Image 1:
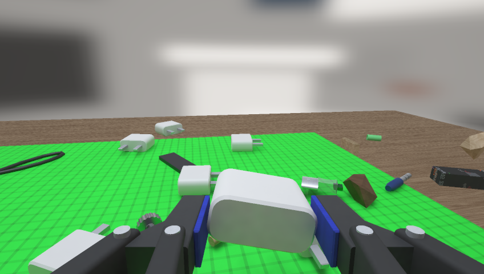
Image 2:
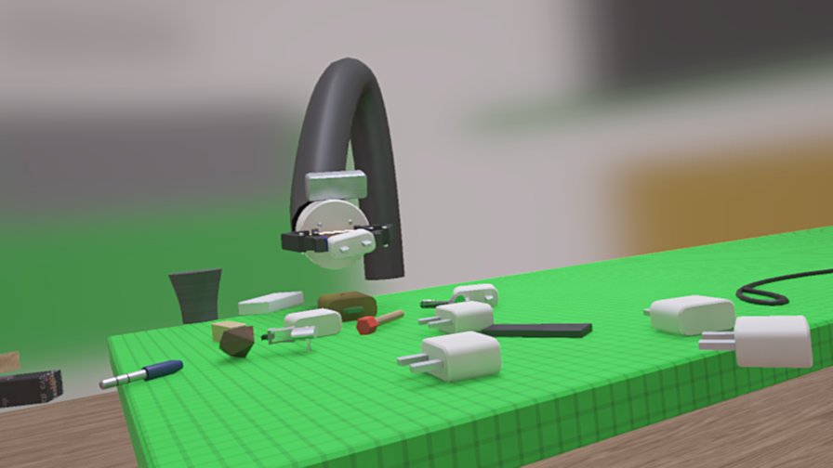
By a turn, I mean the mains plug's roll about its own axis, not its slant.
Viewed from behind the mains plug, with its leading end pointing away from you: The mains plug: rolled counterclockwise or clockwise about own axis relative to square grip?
clockwise
